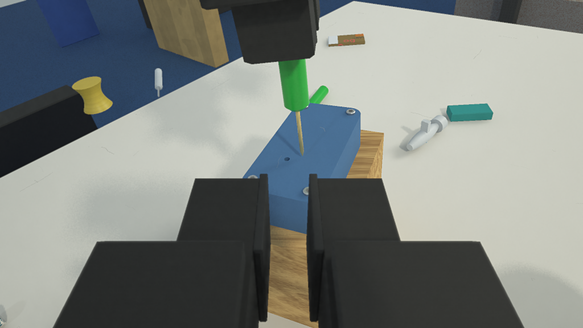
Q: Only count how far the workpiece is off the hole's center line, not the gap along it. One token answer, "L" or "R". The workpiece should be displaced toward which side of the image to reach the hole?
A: L
